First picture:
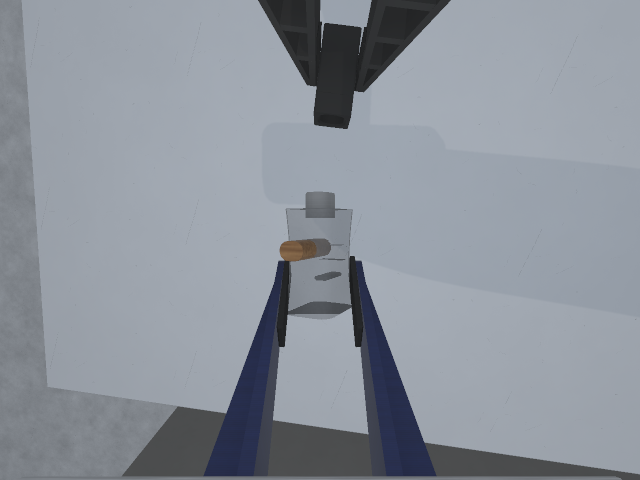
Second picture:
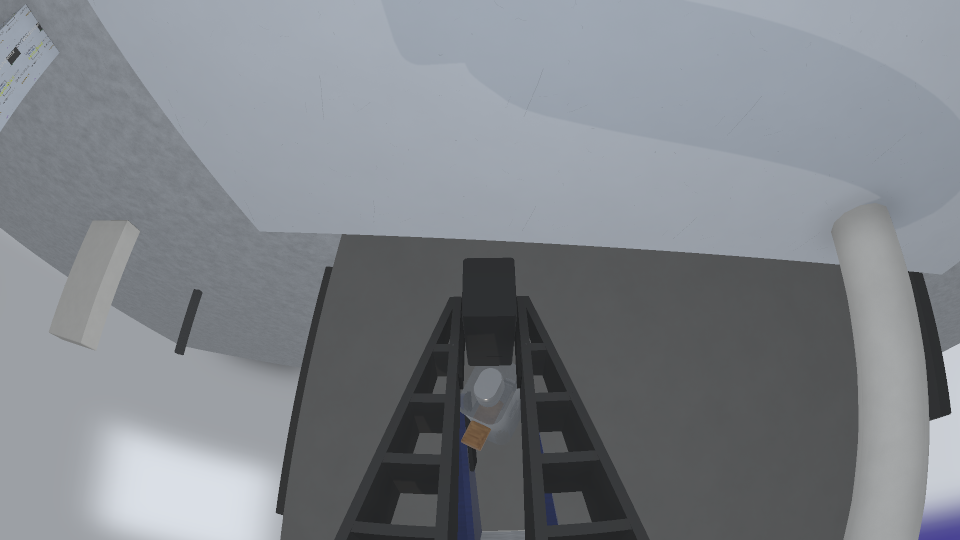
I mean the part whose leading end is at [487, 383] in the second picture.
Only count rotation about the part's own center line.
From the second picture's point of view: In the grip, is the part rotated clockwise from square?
yes
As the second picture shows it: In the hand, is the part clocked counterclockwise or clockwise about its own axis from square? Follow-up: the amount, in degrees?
27° clockwise
